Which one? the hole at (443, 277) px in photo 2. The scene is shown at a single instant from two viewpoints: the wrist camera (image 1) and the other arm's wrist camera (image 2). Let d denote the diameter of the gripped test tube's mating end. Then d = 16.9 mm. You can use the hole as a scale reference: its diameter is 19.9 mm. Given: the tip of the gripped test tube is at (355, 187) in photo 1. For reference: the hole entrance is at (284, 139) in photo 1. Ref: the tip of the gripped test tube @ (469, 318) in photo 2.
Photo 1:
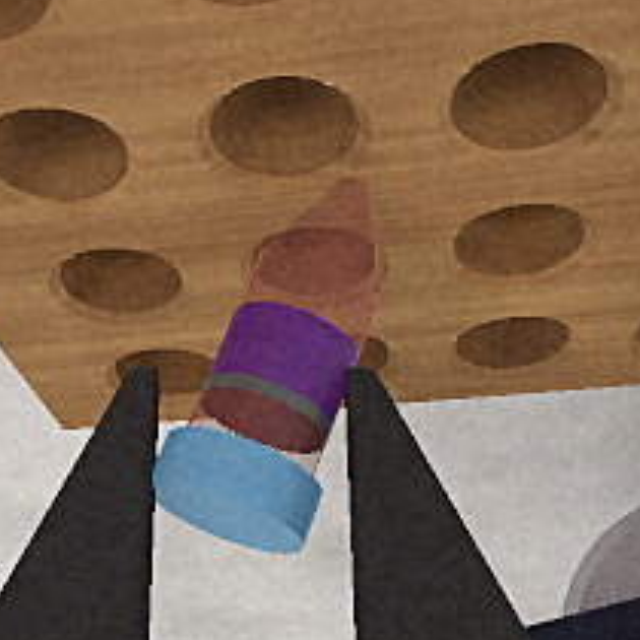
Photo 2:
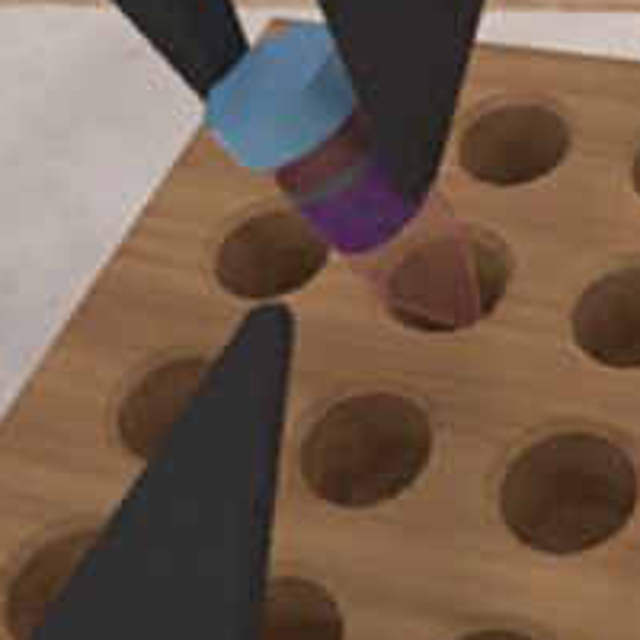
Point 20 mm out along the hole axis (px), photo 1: (286, 265)
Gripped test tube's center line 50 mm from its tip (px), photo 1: (223, 517)
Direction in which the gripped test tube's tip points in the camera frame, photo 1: [0.35, -0.86, 0.37]
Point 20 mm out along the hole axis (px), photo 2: (413, 190)
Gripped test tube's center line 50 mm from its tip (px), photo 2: (266, 76)
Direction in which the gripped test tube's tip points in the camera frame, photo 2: [0.46, 0.62, 0.63]
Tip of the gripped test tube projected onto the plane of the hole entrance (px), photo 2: (473, 328)
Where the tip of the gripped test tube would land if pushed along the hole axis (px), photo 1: (354, 172)
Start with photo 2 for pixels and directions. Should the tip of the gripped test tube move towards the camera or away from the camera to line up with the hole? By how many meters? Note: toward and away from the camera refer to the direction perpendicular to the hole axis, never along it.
Away, 0.012 m
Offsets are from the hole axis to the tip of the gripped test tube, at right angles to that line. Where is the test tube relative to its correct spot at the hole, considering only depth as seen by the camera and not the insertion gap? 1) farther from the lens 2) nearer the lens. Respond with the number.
2
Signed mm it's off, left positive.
-2 mm
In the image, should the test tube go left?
Yes
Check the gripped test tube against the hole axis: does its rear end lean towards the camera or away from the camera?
Away
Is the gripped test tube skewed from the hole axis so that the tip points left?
No
